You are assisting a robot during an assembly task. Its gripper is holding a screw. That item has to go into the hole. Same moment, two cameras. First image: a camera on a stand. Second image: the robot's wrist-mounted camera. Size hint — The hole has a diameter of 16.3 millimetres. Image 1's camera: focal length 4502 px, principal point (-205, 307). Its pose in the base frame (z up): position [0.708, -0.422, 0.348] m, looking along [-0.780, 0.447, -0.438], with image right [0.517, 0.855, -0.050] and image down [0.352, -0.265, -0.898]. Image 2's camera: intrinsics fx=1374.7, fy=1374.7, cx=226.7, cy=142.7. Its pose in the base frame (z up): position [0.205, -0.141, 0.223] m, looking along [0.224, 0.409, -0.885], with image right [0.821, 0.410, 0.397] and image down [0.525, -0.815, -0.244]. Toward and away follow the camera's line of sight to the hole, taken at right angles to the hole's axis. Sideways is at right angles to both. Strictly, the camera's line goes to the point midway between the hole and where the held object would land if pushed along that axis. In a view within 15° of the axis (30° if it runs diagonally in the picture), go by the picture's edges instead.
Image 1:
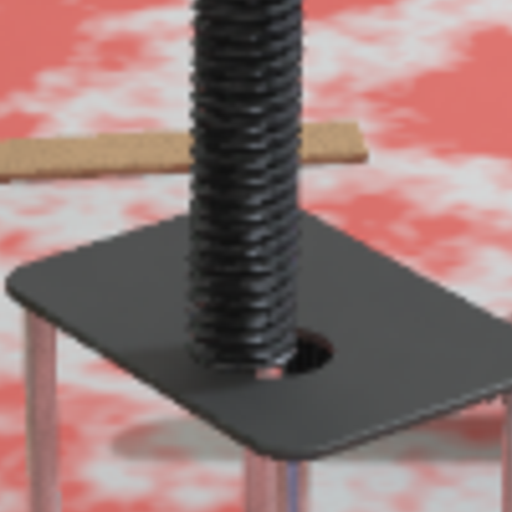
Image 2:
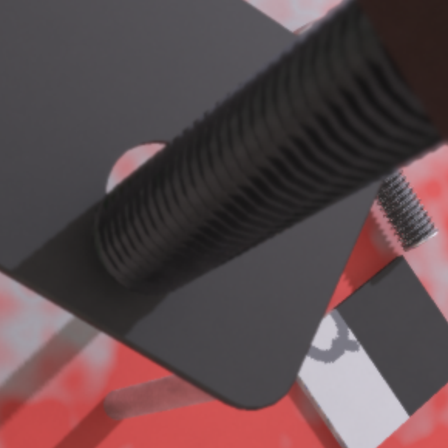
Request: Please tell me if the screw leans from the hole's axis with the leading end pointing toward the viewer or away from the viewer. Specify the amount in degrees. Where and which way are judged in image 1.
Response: Toward, 2.5°
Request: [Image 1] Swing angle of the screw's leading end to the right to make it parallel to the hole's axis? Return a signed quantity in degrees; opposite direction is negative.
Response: 1.3
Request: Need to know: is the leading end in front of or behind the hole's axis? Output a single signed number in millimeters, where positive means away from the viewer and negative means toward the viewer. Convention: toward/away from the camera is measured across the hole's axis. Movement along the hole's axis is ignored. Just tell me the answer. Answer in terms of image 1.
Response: -3.5
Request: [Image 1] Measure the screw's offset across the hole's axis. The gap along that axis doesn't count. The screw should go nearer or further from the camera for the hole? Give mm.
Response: Further, 3.5 mm.
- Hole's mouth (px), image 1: (277, 351)
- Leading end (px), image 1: (241, 352)
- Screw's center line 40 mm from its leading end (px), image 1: (246, 89)
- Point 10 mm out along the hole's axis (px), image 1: (277, 288)
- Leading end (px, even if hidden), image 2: (147, 236)
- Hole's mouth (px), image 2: (164, 200)
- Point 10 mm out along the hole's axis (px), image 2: (193, 183)
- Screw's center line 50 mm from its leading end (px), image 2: (325, 118)
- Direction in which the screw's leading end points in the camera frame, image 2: [-0.40, 0.29, 0.87]
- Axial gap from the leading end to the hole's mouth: 1.7 mm
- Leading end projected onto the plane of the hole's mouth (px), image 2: (143, 239)
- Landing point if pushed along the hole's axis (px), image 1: (241, 362)
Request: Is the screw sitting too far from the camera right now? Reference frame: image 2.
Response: No
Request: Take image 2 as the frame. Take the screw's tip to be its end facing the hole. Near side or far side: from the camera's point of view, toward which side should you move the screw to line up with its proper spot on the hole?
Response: Far side
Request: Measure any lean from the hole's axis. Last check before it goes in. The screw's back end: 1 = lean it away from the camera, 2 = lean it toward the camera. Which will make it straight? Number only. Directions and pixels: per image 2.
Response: 2
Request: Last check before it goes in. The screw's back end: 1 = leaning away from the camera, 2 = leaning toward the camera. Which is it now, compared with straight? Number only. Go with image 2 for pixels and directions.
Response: 1
